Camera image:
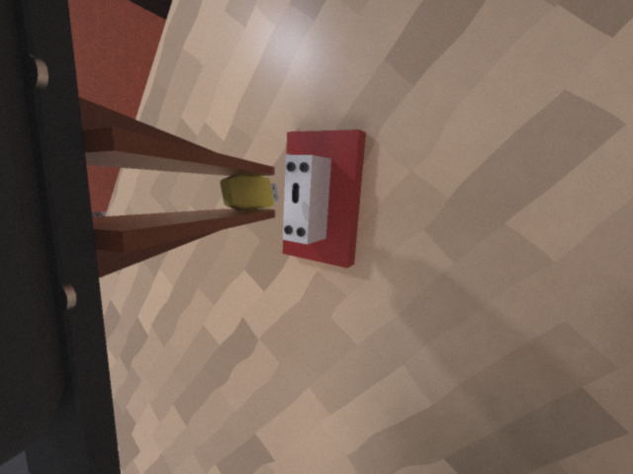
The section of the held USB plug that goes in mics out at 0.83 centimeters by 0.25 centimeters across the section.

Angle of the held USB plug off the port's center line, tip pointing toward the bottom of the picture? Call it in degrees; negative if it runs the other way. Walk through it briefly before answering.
Tip at (275, 192)
30 mm back along its center line: (233, 192)
If it were straight, that would be at (223, 193)
The difference has a component of 1.0 px toward the top of the picture
At about 2.81 px/mm, that's 1.0 / 2.81 = 0.4 mm
Its back end leans asin(0.4 / 30) = 1° that way, so its tip points toward the bottom of the picture
So: 1
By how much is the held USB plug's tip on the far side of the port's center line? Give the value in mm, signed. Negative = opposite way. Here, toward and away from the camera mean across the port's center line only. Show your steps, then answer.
Tip at (275, 192), port at (295, 193)
Gap along the axis ≈ 10.6 mm
Pushed straight in, it lands at (289, 192)
Its miss has a component of 6.2 px further from the camera
Scale that way ≈ 1.71 px/mm
Offset = 6.2 / 1.71 = 3.6 mm
So: 3.6
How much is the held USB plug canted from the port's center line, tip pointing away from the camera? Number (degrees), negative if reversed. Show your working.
If it were straight, the held USB plug would be seen about 38° from end-on
It's seen about 30° from end-on
Its back end leans 38 - 30 = 8° nearer to the camera, so its tip points further from the camera
So: 8
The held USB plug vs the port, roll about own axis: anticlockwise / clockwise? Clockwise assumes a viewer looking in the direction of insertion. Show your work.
Across its tip, its midline runs from (273, 183) to (277, 201)
Matched to the port, that would run from (275, 183) to (275, 201)
So it's rolled about 14° anticlockwise
So: Anticlockwise
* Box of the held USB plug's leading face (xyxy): [272, 183, 278, 201]
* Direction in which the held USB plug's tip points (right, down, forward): [0.37, -0.14, 0.92]
